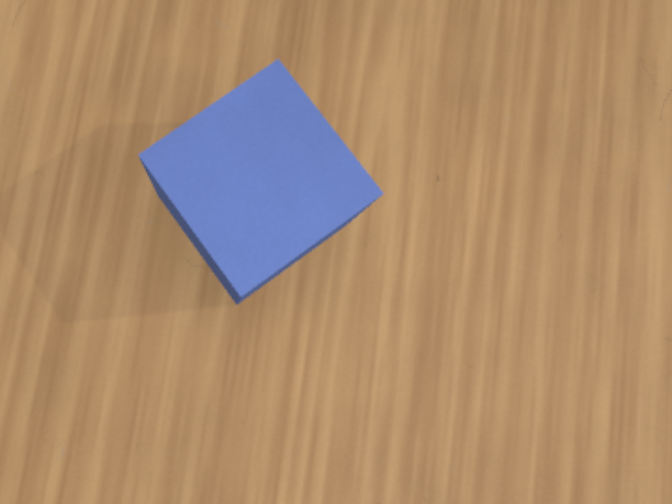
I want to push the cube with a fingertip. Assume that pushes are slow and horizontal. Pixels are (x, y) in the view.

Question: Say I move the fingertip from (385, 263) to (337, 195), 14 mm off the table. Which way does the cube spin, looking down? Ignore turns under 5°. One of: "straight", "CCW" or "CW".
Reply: CCW
